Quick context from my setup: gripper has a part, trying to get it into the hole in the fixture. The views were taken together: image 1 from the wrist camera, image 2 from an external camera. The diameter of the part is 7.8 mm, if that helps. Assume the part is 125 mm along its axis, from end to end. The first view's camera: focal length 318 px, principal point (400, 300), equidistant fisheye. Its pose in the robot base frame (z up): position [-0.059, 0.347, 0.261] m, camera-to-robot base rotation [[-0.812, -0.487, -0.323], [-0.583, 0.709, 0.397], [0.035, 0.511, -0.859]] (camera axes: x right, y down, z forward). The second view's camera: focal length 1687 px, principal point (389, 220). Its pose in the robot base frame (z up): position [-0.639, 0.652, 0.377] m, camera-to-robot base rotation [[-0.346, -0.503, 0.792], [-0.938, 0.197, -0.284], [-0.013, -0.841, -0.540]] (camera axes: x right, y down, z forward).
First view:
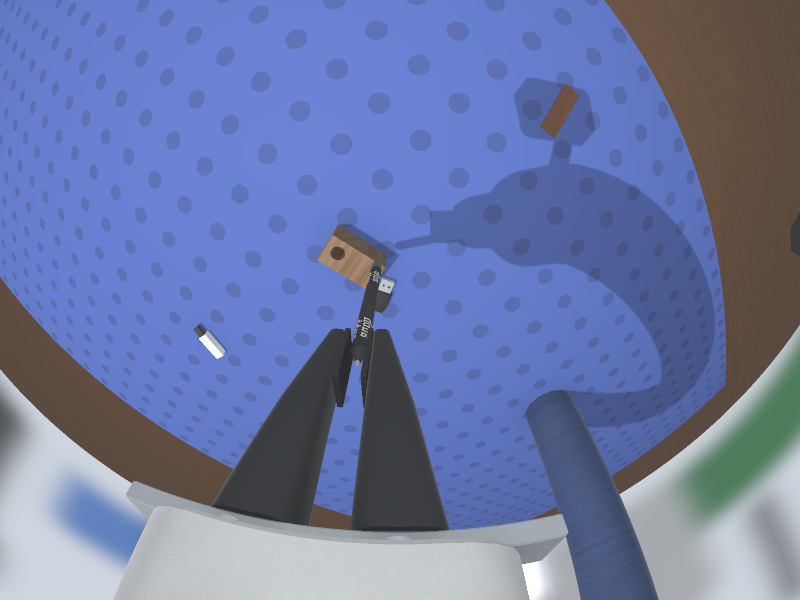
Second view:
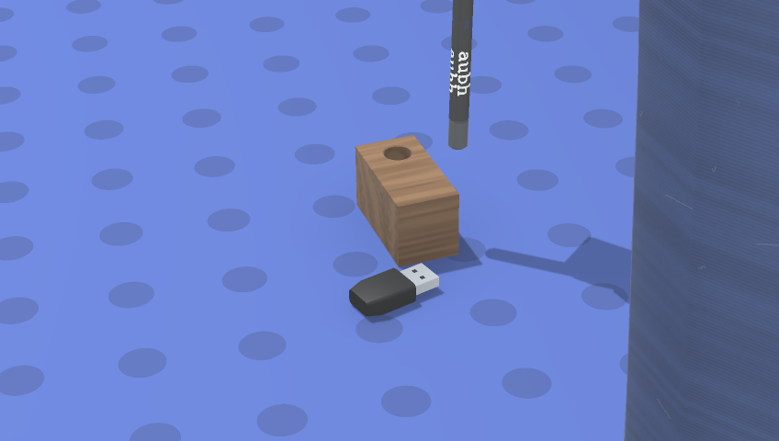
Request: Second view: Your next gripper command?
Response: Swing the part's tail end 6° closer to the camera, pivoting on its leading end. Shift the part 24 mm left and 21 mm farther from the camera. Then push it straight in.
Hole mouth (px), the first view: (337, 253)
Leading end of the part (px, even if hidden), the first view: (377, 265)
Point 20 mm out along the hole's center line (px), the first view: (334, 263)
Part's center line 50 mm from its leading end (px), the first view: (371, 291)
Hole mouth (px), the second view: (397, 152)
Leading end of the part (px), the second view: (457, 146)
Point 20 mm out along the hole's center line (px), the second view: (397, 109)
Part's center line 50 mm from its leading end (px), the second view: (462, 26)
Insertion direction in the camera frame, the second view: [0.01, 0.84, 0.54]
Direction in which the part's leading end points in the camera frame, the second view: [-0.02, 0.89, 0.45]
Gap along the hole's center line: 15 mm
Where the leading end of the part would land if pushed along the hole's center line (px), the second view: (457, 179)
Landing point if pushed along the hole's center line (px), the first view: (377, 257)
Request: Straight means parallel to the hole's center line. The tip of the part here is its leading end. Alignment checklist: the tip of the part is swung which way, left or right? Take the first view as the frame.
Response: right
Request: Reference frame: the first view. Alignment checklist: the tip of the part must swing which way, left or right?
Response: left
